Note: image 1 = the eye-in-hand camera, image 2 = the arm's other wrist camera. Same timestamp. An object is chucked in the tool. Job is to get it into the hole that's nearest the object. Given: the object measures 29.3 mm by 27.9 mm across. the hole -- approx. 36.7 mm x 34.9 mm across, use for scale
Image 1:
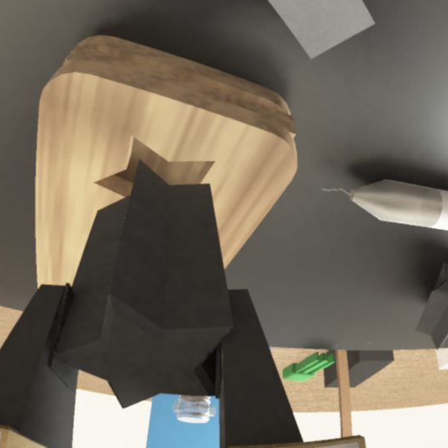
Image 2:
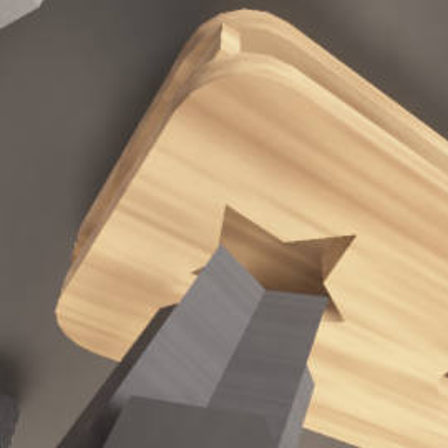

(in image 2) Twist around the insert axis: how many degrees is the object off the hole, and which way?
3°, clockwise
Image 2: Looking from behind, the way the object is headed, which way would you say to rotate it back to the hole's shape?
Counterclockwise.
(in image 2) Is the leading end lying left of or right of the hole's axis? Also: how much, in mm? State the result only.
left, 3 mm
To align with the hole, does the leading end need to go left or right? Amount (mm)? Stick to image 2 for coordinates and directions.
right, 3 mm
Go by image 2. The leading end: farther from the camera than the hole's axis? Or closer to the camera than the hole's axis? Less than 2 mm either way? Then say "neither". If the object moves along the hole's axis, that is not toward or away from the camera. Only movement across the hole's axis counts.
closer
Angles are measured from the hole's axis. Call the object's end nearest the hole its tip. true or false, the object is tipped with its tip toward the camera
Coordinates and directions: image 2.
false
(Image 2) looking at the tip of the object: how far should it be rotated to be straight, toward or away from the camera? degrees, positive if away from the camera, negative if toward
-13°
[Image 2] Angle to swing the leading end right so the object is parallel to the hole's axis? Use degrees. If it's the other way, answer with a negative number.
-17
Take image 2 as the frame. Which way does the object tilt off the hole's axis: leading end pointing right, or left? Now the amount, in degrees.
right, 17 degrees
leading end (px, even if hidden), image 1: [157, 211]
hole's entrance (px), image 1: [158, 187]
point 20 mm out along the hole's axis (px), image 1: [146, 244]
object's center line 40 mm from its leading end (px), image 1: [148, 327]
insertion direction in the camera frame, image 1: [0.07, -0.73, 0.68]
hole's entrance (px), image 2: [265, 284]
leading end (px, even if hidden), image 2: [249, 323]
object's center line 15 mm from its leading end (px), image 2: [219, 382]
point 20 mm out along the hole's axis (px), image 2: [267, 373]
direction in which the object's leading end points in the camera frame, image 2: [0.27, -0.58, 0.77]
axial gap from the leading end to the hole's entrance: 12 mm
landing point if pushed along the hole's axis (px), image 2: [249, 273]
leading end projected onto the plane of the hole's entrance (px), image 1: [164, 178]
